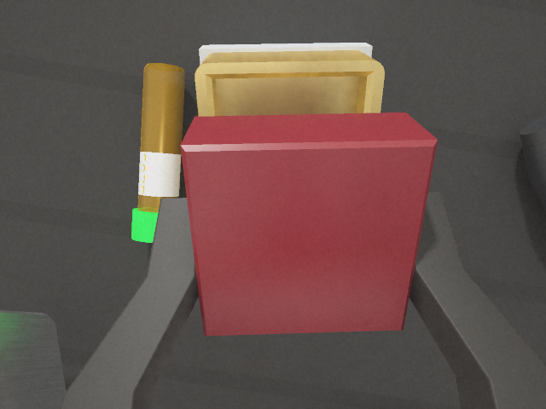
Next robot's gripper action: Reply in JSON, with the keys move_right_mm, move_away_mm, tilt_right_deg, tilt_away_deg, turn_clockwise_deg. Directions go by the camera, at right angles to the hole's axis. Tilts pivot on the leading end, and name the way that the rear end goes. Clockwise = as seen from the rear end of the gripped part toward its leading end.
{"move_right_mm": 0.2, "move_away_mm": 0.0, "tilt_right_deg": 0, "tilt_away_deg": 0, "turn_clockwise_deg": 0}
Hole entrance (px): (289, 152)
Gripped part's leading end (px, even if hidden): (298, 205)
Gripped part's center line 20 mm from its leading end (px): (306, 249)
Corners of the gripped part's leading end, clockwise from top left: (199, 119), (399, 115), (378, 275), (215, 280)
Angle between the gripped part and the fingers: 42 degrees
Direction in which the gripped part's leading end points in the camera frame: [-0.03, -0.47, 0.88]
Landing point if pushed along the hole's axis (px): (289, 152)
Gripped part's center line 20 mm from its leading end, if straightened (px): (306, 249)
